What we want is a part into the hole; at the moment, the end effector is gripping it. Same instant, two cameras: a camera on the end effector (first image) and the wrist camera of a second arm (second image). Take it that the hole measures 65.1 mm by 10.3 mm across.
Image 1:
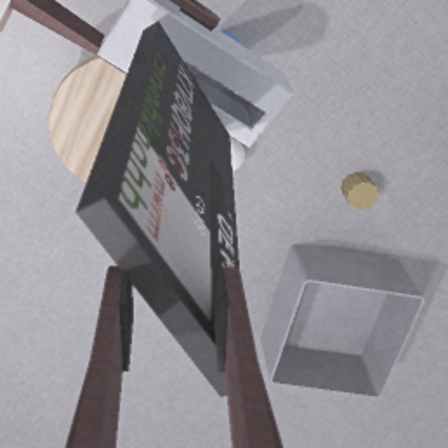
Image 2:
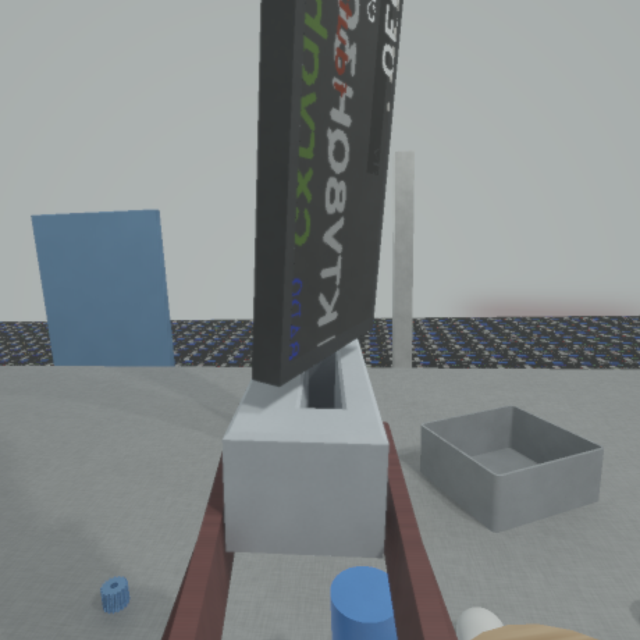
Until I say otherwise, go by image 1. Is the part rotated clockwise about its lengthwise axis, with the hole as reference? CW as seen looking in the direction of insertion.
Yes
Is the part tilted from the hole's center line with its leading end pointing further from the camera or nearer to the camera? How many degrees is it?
Nearer, 0.6°
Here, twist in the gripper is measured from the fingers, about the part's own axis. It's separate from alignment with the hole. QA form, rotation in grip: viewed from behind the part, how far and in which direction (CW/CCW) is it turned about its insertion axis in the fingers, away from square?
31.0° CCW
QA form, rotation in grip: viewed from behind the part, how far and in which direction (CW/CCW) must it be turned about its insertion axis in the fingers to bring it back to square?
31.0° CW
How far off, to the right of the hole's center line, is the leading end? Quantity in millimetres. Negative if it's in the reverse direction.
-6.2
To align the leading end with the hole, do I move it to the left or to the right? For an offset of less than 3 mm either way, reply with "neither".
Right
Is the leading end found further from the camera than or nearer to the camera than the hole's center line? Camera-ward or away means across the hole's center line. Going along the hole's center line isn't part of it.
Nearer
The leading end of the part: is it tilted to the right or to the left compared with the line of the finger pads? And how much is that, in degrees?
Right, 3.4°
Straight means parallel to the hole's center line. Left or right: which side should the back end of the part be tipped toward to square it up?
Right
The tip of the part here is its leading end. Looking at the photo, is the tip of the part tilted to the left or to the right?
To the right.
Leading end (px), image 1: (188, 84)
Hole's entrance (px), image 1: (202, 86)
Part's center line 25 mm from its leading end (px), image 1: (186, 107)
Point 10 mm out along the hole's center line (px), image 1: (203, 94)
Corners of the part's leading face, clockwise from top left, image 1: (143, 29), (158, 20), (229, 134), (215, 142)
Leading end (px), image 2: (324, 349)
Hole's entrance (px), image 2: (321, 365)
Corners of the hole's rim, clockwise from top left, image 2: (308, 339), (335, 339), (342, 407), (299, 406)
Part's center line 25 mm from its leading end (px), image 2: (329, 263)
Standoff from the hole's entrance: 7.2 mm
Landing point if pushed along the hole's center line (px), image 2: (323, 373)
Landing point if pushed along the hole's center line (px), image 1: (187, 78)
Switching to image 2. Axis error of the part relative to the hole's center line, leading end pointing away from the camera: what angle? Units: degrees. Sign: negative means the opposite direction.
+2.3
